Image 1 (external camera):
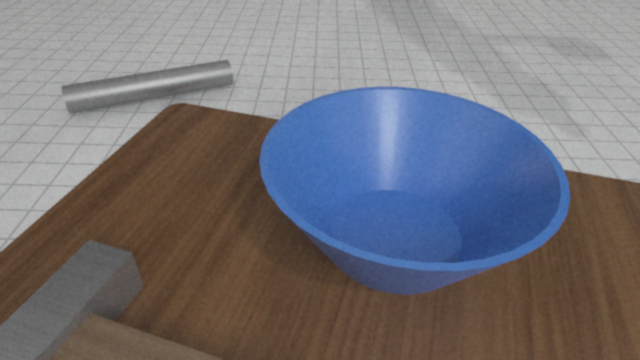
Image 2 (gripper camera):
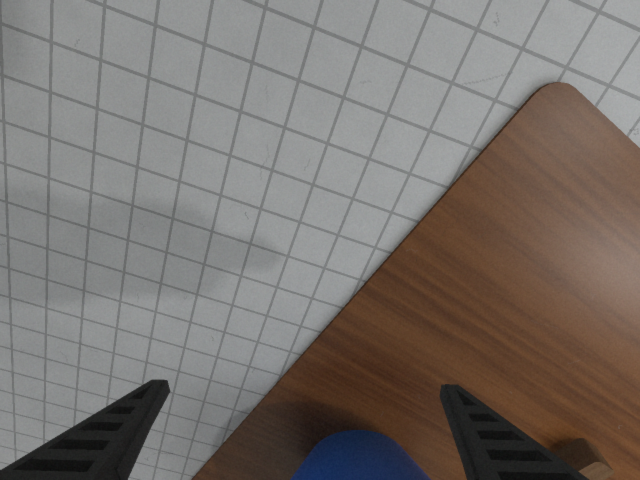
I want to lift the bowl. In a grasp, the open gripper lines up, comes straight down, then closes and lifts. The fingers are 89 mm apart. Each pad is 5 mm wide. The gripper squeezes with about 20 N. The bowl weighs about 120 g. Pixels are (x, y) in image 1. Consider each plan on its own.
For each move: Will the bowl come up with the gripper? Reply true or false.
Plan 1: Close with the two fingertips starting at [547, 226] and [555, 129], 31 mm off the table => false
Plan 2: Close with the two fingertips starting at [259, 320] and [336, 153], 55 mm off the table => false
